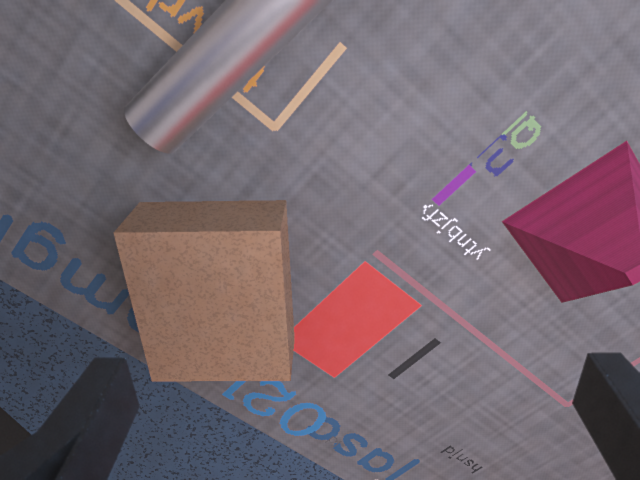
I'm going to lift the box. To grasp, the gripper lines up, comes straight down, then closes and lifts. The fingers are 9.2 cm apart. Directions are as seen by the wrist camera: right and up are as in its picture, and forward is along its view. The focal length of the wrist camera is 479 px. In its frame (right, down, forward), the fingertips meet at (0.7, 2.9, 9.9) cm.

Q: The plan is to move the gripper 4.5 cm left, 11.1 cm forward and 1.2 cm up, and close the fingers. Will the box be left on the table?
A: No
